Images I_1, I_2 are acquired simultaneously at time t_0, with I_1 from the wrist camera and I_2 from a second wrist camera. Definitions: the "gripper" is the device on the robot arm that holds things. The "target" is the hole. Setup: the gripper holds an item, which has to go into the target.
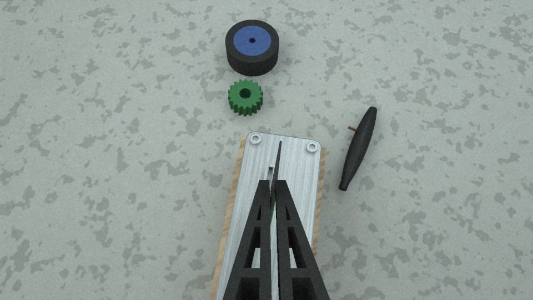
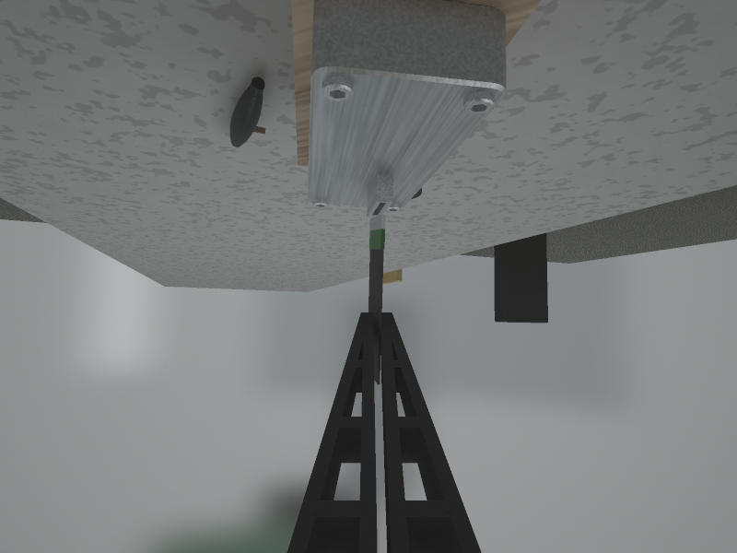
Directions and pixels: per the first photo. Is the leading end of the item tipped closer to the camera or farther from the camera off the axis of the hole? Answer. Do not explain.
Closer

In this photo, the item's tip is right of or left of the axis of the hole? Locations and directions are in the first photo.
Right

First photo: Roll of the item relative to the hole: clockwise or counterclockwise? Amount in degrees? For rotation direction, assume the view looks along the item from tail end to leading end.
2 degrees clockwise

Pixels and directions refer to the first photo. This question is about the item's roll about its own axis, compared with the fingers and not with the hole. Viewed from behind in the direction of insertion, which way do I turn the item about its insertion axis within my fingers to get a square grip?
Anticlockwise

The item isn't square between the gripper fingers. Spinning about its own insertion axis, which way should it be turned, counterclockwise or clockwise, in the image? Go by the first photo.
counterclockwise

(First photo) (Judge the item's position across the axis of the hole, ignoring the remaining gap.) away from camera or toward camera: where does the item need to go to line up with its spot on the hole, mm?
away from camera, 18.6 mm

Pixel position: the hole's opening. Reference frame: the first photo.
(268, 184)

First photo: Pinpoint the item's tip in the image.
(270, 220)

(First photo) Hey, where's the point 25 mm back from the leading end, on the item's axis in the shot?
(273, 195)

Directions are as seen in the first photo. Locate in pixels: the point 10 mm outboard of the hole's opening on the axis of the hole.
(268, 178)

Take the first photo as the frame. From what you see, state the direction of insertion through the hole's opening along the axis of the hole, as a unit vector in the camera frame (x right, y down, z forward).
[-0.02, 0.40, 0.92]

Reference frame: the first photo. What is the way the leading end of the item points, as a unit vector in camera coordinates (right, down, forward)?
[-0.03, 0.54, 0.84]

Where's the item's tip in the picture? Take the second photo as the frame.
(377, 217)

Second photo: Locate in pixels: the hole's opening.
(378, 209)

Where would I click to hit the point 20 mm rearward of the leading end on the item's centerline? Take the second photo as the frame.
(375, 281)

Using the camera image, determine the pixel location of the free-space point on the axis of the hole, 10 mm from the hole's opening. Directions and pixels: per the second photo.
(378, 237)

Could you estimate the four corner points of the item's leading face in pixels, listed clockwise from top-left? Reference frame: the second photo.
(370, 218), (381, 214), (385, 215), (373, 218)

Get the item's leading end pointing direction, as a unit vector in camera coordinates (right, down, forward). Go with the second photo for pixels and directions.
[0.03, -1.00, -0.07]

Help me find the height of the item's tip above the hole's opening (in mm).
7.1

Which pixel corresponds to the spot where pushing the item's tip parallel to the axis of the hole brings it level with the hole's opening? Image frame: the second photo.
(377, 194)

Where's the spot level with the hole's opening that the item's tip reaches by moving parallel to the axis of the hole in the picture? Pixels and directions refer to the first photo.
(270, 223)
